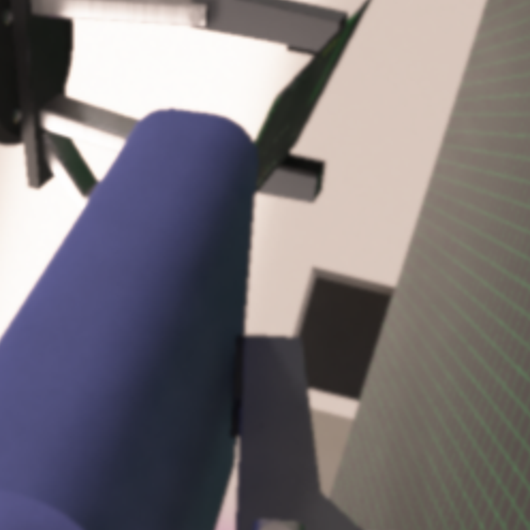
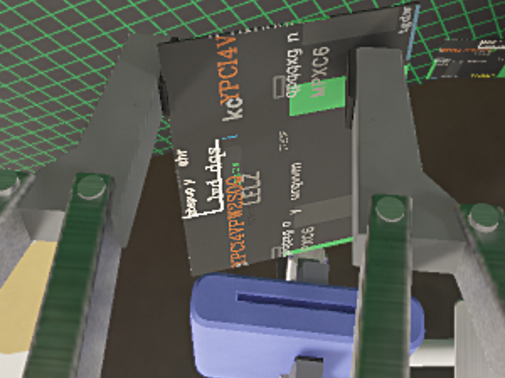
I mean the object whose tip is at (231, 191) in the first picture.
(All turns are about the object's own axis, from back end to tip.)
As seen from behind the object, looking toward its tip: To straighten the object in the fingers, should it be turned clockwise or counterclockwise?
Clockwise
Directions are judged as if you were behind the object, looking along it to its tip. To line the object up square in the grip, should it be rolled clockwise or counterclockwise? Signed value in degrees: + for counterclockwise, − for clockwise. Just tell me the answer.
-19
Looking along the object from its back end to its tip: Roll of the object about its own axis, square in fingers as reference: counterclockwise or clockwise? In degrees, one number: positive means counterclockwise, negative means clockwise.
+19
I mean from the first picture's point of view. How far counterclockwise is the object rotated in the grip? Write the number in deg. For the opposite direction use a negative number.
-19
